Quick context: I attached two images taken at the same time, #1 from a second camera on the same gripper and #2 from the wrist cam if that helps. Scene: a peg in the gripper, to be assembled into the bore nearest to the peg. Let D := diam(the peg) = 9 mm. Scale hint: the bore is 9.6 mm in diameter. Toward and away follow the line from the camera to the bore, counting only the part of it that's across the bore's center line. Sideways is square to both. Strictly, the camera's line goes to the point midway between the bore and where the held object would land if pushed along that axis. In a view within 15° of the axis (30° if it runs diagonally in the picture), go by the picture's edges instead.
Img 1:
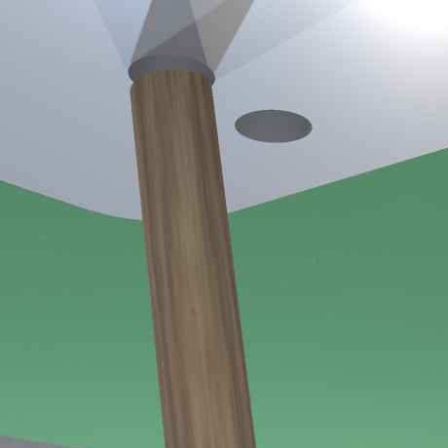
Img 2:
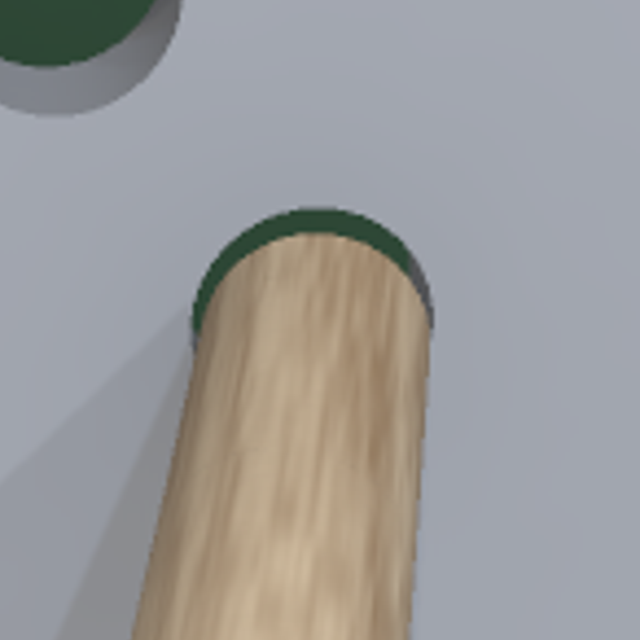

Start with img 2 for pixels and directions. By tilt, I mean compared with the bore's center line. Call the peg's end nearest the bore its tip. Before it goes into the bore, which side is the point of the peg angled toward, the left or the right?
It's angled toward the right.

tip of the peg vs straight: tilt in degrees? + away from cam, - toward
+3.4°
